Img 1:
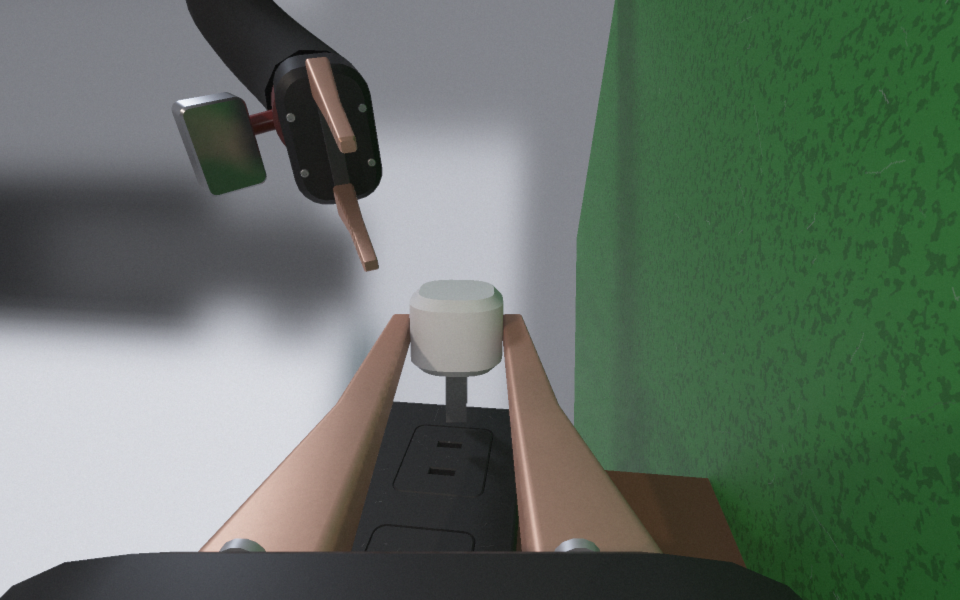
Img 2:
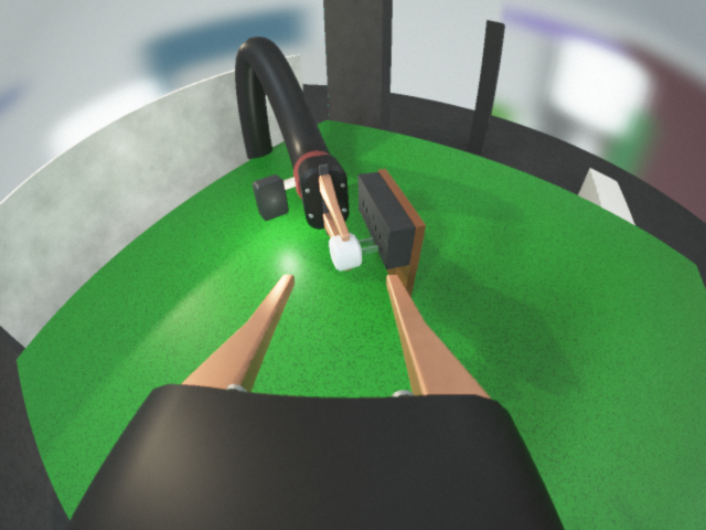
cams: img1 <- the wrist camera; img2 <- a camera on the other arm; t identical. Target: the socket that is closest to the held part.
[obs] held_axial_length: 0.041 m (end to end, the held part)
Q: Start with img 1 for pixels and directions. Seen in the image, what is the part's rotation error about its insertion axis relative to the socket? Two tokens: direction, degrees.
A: anticlockwise 7
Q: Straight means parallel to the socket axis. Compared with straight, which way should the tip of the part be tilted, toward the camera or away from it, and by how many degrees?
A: Away from the camera, 5°
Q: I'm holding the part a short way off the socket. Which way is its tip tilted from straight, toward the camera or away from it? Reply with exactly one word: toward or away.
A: toward
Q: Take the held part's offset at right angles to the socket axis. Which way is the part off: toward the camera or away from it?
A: Away from the camera, 14 mm.
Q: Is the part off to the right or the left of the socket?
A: It's off to the right.
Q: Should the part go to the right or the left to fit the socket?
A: It should go to the left.
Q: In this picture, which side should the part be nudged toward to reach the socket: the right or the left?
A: It should be nudged toward the left.
